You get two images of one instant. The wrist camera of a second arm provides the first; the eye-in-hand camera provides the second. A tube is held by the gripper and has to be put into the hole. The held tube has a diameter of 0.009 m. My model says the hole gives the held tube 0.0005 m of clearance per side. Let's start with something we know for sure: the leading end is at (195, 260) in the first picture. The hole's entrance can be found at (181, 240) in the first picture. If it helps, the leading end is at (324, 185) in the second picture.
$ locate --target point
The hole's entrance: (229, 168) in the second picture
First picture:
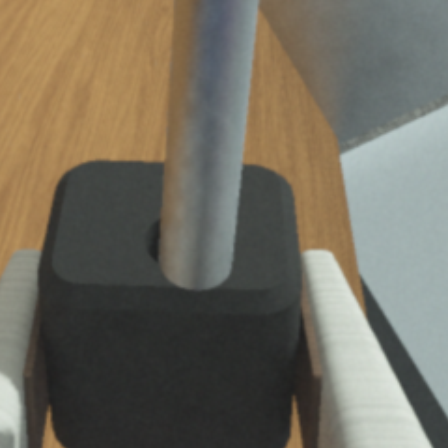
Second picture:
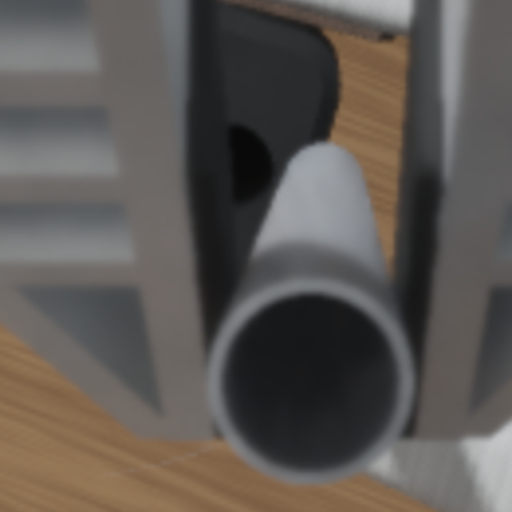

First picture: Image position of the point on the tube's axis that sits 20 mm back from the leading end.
(205, 130)
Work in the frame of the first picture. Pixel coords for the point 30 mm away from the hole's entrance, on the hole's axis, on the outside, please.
(180, 59)
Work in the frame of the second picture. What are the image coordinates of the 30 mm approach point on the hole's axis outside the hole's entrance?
(218, 200)
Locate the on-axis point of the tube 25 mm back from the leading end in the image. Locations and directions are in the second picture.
(323, 198)
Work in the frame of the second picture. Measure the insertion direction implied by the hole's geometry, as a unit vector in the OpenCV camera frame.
[0.00, -0.36, 0.93]
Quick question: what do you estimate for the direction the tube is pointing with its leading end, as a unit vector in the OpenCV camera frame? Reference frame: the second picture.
[0.01, -0.30, 0.95]
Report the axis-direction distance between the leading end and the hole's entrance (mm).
7.6
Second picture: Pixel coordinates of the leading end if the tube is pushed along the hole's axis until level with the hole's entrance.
(324, 177)
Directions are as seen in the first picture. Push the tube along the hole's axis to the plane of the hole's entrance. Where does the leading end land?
(195, 304)
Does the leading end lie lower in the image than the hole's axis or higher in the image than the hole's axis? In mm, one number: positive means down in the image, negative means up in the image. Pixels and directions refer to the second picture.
1.0
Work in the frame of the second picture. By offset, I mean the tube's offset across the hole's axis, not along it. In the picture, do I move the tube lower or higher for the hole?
Move it higher in the picture.
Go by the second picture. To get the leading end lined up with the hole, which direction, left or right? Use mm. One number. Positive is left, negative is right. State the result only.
10.7
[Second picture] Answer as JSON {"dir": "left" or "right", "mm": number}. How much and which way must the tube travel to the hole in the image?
{"dir": "left", "mm": 10.7}
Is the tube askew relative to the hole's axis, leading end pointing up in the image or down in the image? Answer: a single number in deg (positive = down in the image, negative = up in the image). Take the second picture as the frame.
3
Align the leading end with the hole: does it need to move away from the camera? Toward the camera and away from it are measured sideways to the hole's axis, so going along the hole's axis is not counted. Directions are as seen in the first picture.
Yes
